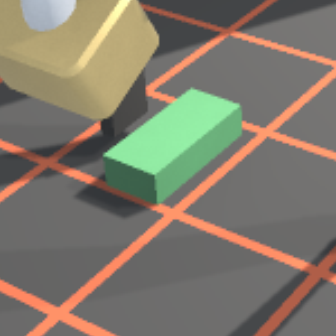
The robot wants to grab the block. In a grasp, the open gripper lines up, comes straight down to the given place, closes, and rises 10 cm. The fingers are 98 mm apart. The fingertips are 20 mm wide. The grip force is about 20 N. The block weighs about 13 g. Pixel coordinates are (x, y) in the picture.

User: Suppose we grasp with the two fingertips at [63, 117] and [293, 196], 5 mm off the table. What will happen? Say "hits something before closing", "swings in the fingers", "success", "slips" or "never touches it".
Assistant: success
